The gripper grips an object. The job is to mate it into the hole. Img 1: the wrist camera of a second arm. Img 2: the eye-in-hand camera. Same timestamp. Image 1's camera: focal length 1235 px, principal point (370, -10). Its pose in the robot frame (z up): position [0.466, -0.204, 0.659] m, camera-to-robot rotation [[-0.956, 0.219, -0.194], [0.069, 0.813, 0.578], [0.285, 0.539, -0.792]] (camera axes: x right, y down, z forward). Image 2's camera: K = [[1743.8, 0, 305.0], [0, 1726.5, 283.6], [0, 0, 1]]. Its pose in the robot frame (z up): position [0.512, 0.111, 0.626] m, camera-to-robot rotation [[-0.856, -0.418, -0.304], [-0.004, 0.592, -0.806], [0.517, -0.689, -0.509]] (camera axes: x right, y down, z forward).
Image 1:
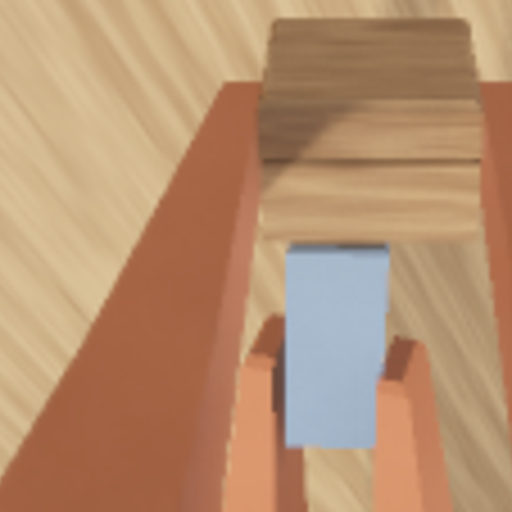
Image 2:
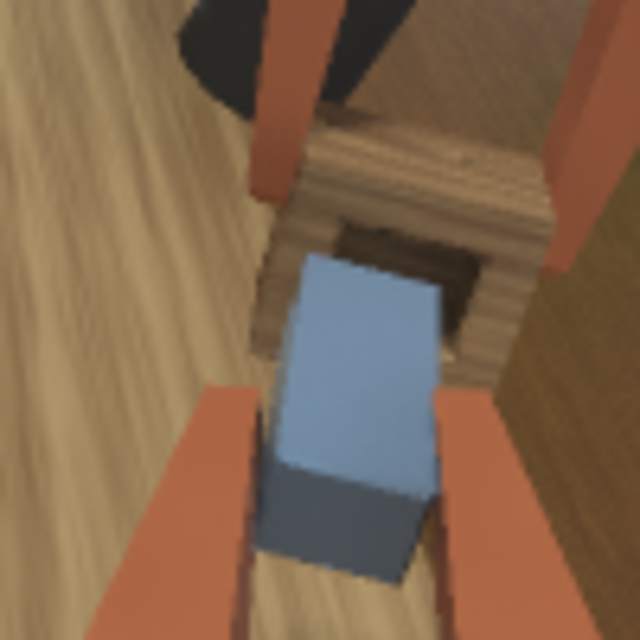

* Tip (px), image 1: (338, 226)
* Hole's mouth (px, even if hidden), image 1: (370, 188)
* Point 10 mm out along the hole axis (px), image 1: (370, 238)
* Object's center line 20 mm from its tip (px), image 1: (336, 319)
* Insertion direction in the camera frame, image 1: [0.00, -0.90, -0.44]
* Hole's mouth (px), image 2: (399, 291)
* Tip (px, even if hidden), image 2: (359, 309)
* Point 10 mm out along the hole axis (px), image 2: (400, 328)
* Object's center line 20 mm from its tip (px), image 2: (351, 395)
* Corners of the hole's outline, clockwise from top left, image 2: (344, 223), (486, 260), (452, 356), (313, 322)
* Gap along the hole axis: 7.5 mm
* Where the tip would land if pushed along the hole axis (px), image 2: (359, 282)
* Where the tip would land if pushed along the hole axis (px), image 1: (338, 187)
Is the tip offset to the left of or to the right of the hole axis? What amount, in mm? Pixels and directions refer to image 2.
4.9 mm left
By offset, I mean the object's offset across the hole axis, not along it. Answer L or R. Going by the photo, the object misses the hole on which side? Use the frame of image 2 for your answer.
L
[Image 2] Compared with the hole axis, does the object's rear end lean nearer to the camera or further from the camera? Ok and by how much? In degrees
2 deg further
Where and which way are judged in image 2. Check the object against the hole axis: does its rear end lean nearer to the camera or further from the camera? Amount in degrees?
2 deg further
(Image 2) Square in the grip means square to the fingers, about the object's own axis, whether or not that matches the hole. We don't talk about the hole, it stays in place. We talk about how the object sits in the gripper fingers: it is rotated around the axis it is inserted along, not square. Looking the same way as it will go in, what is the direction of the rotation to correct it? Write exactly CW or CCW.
CCW
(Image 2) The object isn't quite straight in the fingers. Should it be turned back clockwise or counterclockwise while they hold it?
It should be turned back counterclockwise, 15 degrees.
